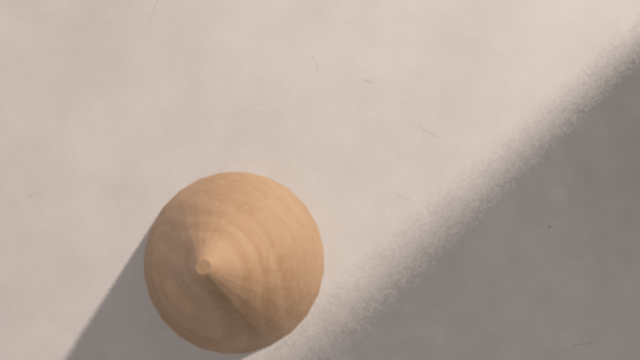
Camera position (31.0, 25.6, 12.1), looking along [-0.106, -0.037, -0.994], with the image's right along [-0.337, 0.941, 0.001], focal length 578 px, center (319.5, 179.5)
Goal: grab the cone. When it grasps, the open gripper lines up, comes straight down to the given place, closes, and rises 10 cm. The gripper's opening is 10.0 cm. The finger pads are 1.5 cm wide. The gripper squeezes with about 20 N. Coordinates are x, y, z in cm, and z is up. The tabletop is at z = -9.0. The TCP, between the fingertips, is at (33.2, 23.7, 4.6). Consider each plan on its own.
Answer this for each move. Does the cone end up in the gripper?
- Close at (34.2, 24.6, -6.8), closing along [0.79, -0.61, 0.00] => No
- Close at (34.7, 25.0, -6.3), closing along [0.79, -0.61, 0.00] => No
